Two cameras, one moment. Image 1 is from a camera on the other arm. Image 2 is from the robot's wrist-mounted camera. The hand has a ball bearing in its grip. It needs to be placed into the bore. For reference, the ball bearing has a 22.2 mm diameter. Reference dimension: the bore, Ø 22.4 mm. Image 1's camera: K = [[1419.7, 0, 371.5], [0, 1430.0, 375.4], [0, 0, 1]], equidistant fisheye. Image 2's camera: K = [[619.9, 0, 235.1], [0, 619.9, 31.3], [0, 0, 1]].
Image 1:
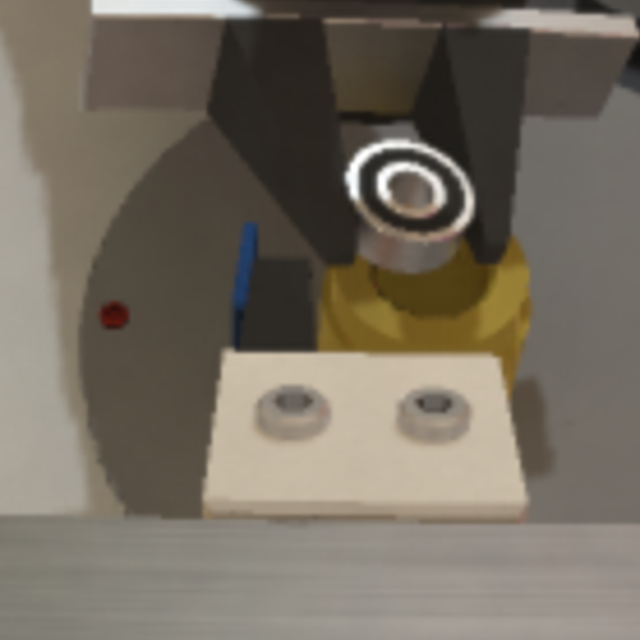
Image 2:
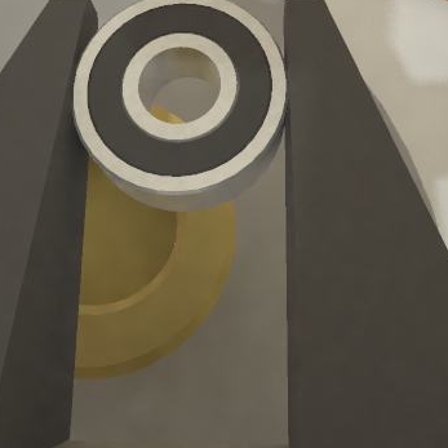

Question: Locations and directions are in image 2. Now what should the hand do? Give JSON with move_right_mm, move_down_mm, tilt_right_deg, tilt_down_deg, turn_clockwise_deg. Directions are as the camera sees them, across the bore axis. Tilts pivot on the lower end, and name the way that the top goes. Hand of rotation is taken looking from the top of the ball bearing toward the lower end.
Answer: {"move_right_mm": -10.6, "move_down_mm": 8.4, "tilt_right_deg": 9, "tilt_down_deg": 2, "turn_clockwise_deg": 0}
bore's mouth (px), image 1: [432, 266]
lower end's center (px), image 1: [399, 221]
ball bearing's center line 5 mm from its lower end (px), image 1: [406, 202]
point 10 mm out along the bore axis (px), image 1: [437, 232]
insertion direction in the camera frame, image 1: [-0.07, 0.57, 0.82]
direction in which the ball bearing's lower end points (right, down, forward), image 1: [-0.23, 0.56, 0.80]
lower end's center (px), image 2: [187, 111]
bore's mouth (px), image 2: [99, 219]
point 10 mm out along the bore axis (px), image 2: [94, 207]
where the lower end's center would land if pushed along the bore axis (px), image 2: [177, 162]
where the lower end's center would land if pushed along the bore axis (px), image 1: [387, 309]
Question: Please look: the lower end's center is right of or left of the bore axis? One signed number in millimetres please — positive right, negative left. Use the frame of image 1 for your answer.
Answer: -7
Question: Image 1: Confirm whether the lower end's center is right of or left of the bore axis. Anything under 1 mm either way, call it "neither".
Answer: left
